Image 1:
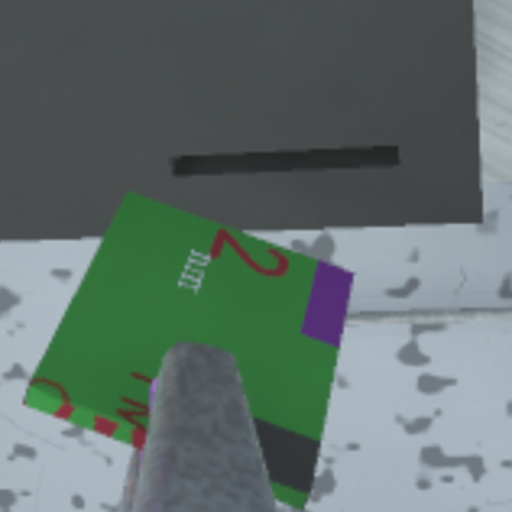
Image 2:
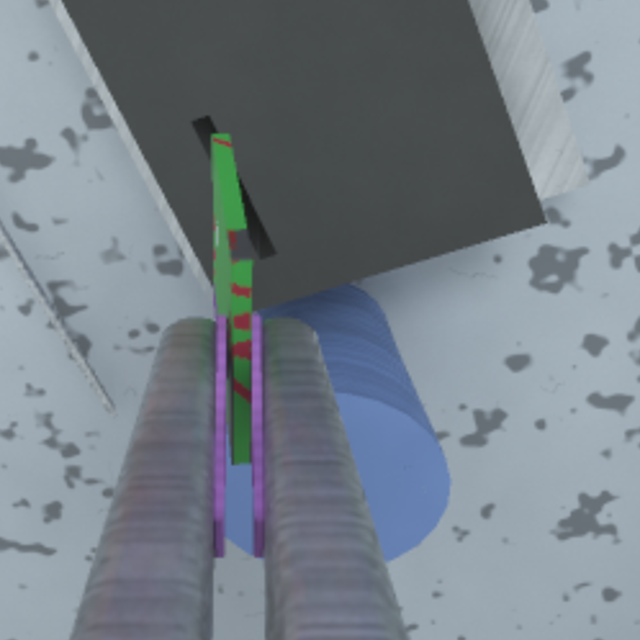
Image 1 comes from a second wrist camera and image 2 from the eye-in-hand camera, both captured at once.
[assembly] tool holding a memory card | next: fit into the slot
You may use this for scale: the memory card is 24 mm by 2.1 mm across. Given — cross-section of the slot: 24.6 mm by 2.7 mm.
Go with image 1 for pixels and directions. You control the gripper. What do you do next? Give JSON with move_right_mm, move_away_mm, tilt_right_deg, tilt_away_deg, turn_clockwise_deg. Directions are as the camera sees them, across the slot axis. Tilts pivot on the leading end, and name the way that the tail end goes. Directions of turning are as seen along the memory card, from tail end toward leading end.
{"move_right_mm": 3.8, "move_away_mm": -0.5, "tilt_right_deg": 6, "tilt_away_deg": 9, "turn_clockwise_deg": -23}
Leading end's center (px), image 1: (237, 238)
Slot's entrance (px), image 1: (283, 161)
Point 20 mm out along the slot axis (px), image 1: (271, 290)
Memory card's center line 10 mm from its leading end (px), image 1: (218, 294)
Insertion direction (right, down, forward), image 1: [0.12, -0.55, 0.82]
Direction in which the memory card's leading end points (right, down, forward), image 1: [0.22, -0.41, 0.89]
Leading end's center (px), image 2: (221, 220)
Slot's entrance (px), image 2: (235, 190)
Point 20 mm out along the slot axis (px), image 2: (227, 279)
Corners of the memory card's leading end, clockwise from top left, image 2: (212, 133), (229, 133), (229, 302), (213, 303)
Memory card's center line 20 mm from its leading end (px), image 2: (232, 303)
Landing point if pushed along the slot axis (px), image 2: (226, 167)
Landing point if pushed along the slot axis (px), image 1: (247, 160)
